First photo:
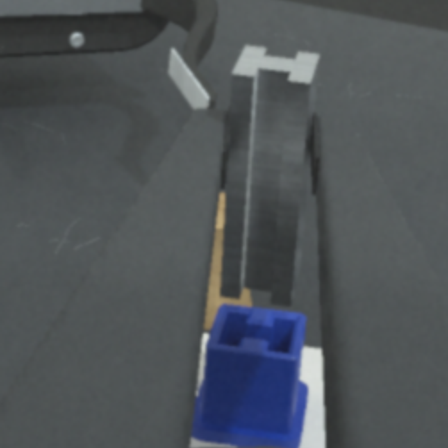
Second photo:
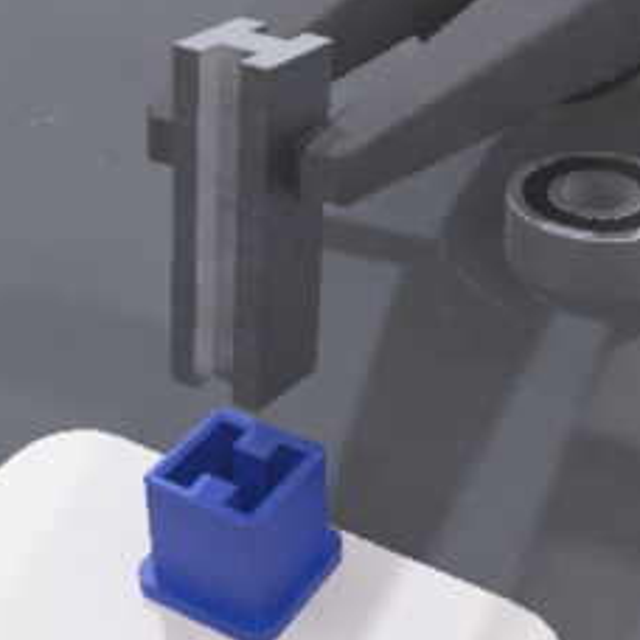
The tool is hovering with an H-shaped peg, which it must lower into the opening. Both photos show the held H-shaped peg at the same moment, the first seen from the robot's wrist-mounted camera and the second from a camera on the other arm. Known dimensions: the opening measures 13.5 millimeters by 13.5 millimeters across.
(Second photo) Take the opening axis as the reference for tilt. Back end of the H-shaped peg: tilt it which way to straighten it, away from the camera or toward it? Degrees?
Toward the camera, 6°

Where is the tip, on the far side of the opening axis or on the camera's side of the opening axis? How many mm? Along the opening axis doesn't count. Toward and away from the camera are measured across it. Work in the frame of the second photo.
2.8 mm to the far side

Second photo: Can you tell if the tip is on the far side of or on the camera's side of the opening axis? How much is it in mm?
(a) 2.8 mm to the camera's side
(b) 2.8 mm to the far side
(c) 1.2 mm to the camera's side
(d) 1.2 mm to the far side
b

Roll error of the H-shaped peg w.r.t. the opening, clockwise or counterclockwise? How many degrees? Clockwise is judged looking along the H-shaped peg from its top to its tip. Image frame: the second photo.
1° clockwise

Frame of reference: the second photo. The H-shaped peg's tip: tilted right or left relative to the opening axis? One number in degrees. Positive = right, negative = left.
-4

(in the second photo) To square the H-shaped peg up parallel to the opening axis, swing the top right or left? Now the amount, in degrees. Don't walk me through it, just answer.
4° left
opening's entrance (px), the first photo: (257,329)
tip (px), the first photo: (260,281)
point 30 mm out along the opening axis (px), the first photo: (270,183)
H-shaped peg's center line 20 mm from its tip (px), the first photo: (267,187)
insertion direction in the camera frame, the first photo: [-0.08, 0.96, 0.27]
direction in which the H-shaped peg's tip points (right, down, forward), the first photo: [-0.07, 0.92, 0.39]
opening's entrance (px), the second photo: (235,461)
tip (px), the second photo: (244,374)
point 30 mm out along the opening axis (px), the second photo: (222,264)
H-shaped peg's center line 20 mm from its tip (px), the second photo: (248,230)
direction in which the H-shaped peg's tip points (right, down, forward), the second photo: [-0.04, 0.92, 0.40]
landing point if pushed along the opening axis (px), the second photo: (248,446)
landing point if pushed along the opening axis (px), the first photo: (256,337)
